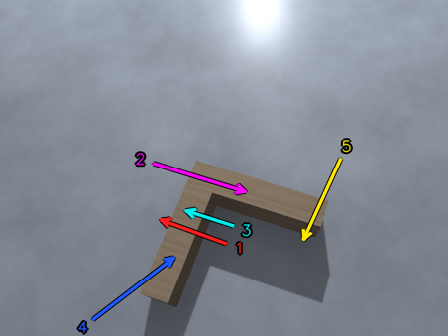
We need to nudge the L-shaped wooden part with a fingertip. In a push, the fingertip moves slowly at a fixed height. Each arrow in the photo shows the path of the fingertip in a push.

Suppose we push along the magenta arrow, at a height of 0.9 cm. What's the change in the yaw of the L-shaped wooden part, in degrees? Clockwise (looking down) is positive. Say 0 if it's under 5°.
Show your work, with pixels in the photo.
The push goes from (153, 163) to (244, 191).
In the photo, it goes mostly right.
The center of mass is at (223, 219).
The push's line passes above the center of mass.
Pushing right, above the center of mass, turns it clockwise.
Answer: 29
